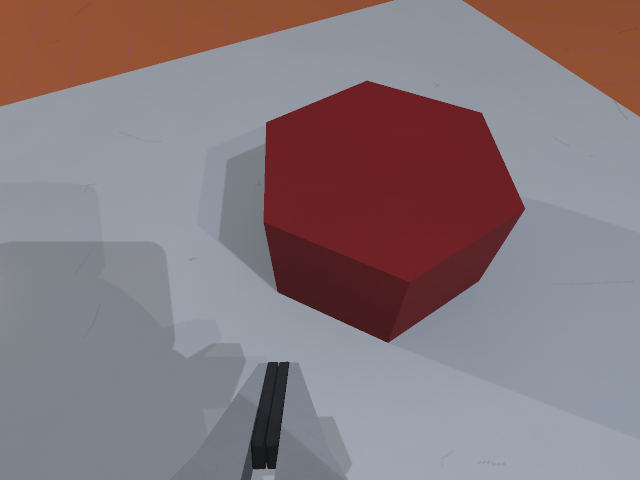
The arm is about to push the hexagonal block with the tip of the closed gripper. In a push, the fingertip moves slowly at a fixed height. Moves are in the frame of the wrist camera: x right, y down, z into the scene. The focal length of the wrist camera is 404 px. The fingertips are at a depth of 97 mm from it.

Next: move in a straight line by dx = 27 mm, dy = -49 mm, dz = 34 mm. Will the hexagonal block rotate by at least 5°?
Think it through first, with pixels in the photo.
The push goes from (279, 371) to (374, 185).
In the photo, it goes mostly up.
The center of mass is at (376, 204). Projected to the push's height, it's at (381, 175).
The push's line passes through the center of mass.
Pushing up, through the center of mass, slides it with almost no turn.
Answer: No.
